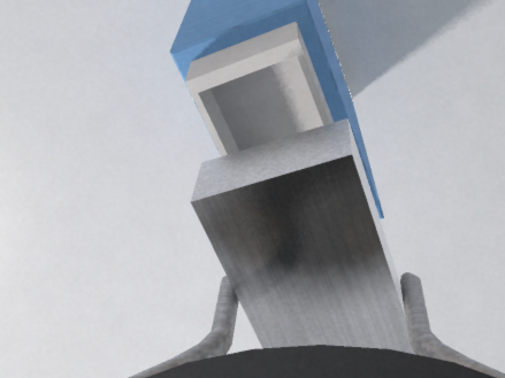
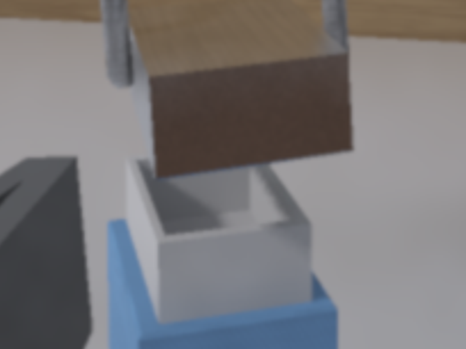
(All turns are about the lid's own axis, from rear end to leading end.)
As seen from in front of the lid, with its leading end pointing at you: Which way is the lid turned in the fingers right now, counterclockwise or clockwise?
Clockwise
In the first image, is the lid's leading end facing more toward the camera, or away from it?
Away
